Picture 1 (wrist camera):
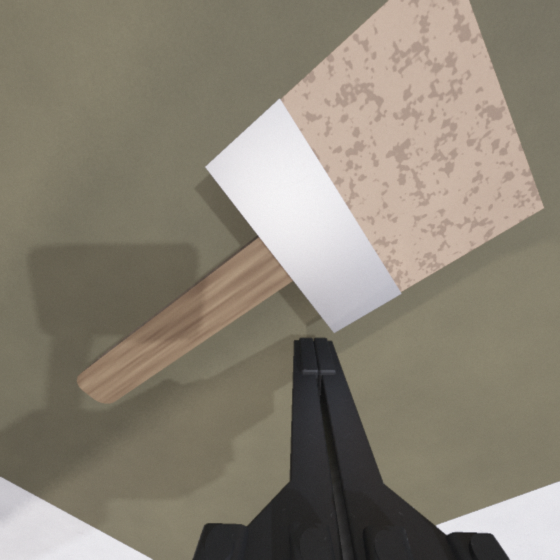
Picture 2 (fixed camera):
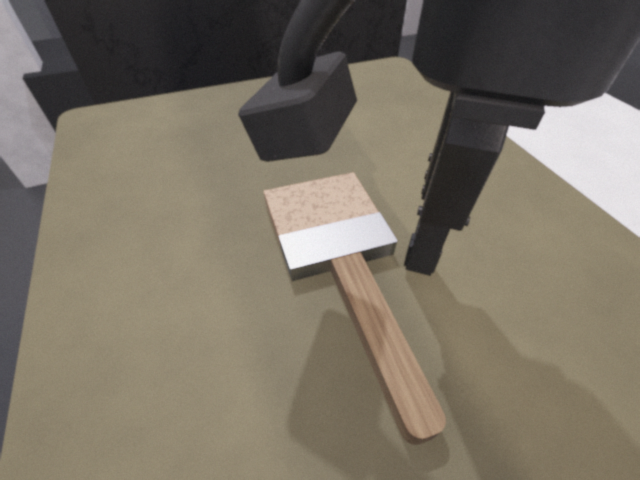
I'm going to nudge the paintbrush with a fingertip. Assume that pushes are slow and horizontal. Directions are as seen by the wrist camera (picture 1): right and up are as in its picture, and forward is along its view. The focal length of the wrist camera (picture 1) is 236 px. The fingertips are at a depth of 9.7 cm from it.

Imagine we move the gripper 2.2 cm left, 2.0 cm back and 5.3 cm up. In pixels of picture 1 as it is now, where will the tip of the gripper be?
(253, 211)

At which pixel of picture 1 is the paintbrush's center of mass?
(296, 241)

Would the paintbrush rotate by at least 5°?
Yes

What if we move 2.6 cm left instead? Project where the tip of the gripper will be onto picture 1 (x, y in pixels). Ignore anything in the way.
(249, 355)

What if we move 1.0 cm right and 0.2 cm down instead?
(337, 361)

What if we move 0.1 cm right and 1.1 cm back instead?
(319, 365)
